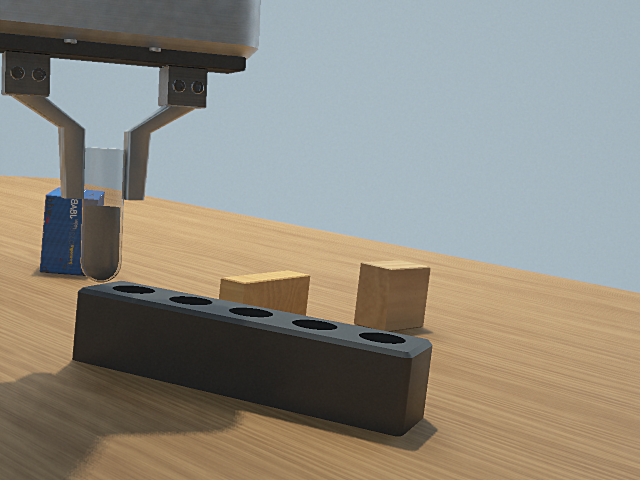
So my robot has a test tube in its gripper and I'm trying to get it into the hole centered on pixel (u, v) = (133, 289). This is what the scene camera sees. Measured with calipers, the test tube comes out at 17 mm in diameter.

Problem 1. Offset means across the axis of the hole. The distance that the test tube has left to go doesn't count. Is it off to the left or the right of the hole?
left
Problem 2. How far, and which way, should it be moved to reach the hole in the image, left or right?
14.1 mm right
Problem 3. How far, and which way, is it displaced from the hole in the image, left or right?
14.1 mm left
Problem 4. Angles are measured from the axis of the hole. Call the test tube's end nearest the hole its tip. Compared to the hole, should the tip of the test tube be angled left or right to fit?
Left.
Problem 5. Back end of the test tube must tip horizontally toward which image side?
Right
